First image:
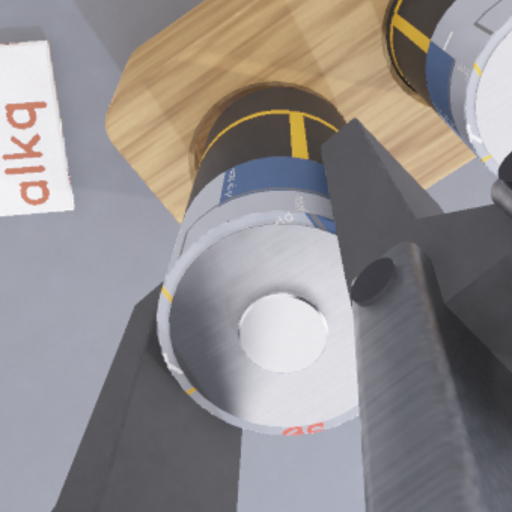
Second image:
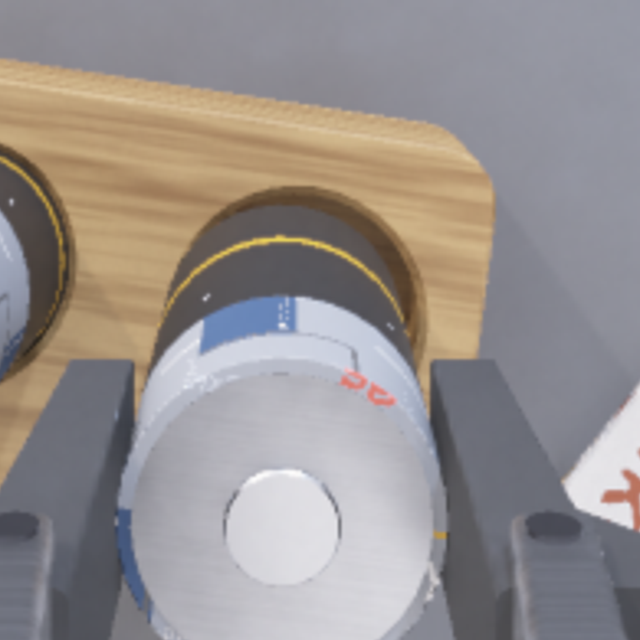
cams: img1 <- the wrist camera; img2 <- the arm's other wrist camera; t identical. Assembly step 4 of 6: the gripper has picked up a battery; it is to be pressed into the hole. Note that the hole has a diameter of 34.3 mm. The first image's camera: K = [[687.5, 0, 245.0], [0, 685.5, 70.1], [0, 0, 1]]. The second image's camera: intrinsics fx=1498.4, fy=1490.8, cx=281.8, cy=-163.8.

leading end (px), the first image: (280, 160)
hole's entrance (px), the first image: (272, 160)
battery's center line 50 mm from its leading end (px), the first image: (282, 284)
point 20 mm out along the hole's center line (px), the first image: (281, 203)
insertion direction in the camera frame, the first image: [-0.05, -0.29, 0.96]
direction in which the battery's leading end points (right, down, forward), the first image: [0.04, -0.23, 0.97]
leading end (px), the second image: (282, 322)
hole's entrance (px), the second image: (297, 318)
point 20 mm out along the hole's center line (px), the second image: (293, 351)
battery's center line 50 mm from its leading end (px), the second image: (282, 475)
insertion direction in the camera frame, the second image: [0.03, 0.11, 0.99]
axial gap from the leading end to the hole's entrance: 2.9 mm
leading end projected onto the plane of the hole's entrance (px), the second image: (282, 317)
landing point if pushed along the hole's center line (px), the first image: (279, 154)

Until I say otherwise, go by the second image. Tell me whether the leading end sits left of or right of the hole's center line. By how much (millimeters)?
left, 2.0 mm

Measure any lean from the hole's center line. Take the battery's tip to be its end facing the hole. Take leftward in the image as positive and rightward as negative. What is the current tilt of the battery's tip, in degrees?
2°

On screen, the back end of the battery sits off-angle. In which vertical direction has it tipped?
Down

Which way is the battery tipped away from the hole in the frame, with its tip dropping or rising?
rising
